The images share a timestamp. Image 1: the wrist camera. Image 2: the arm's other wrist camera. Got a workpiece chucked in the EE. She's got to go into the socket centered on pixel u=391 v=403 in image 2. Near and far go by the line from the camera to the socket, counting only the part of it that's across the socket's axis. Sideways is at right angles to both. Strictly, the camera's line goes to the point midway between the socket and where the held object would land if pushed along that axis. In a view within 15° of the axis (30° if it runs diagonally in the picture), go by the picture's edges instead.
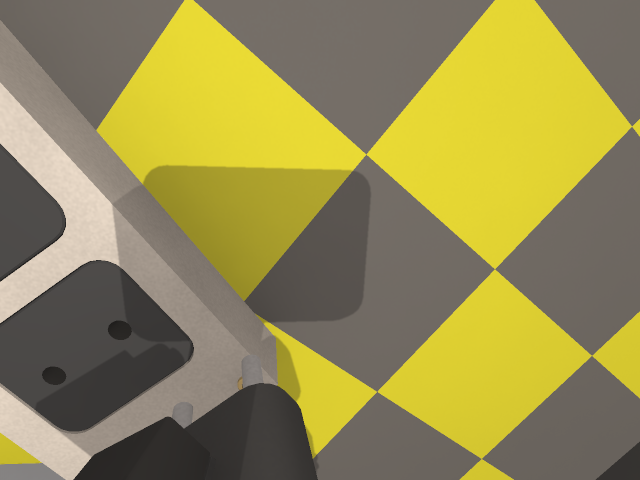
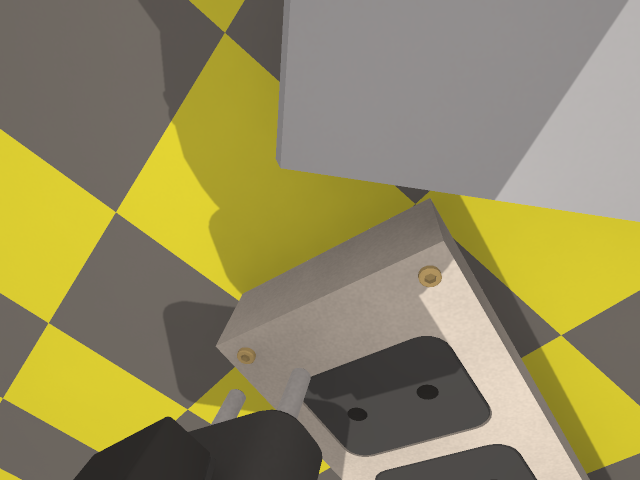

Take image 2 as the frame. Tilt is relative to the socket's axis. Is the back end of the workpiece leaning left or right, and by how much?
Left, 6°
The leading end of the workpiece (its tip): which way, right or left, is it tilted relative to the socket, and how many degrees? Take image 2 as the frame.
Right, 6°
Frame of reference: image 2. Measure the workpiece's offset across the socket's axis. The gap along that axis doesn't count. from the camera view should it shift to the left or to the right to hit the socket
to the right
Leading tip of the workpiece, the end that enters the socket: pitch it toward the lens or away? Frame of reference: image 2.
Toward the lens
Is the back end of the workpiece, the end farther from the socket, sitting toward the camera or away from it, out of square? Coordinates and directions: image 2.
Toward the camera
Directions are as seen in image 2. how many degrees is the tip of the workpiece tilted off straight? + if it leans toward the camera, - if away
-2°
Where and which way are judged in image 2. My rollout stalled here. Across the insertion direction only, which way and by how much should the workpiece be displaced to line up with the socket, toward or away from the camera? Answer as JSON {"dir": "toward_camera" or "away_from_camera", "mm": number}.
{"dir": "away_from_camera", "mm": 6}
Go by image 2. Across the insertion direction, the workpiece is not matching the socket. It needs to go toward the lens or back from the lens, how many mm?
Back from the lens, 6 mm.
